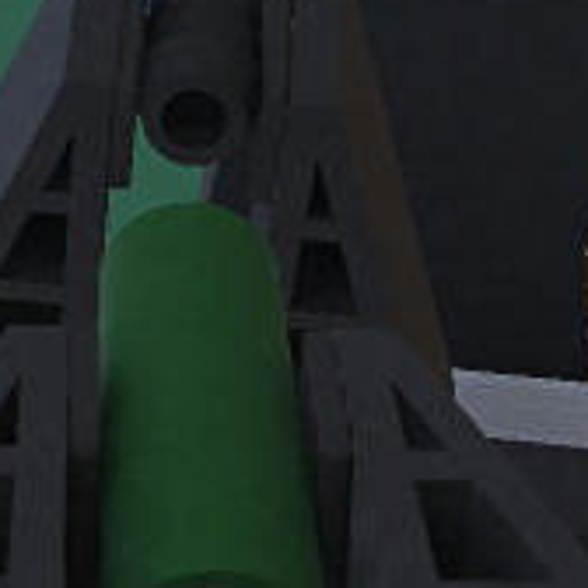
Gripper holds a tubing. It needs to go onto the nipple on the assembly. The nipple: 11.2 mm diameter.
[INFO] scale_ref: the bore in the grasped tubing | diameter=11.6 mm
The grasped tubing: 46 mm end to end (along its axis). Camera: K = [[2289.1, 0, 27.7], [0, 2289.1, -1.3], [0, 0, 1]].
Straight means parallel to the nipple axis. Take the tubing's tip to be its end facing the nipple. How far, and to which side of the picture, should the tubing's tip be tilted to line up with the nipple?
6° to the right
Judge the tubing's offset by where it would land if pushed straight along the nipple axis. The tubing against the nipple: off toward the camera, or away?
away
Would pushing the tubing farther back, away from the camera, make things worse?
Yes
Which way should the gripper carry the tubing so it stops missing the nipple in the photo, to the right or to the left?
It should carry it to the left.
